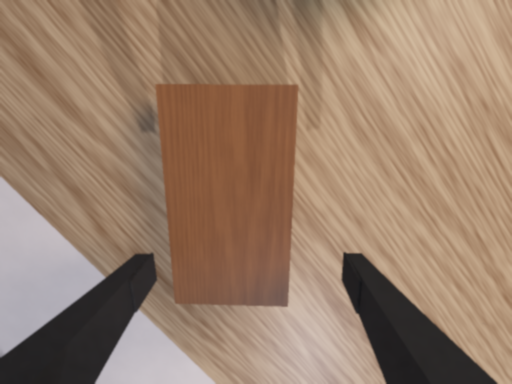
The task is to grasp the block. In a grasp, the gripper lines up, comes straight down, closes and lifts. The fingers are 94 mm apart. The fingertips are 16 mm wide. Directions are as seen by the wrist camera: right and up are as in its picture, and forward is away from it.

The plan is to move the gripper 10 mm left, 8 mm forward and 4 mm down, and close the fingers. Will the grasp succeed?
No.

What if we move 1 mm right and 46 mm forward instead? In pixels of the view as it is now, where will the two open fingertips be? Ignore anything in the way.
(181, 248) and (322, 247)

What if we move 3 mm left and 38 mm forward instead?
(171, 250) and (319, 250)

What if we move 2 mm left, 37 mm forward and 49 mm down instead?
(173, 327) and (321, 328)

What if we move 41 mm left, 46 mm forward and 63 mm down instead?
(118, 341) and (258, 342)

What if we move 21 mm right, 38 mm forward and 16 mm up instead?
(208, 225) and (356, 225)

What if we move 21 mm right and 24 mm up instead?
(197, 219) and (385, 217)

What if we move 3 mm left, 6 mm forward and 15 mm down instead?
(154, 291) and (333, 292)
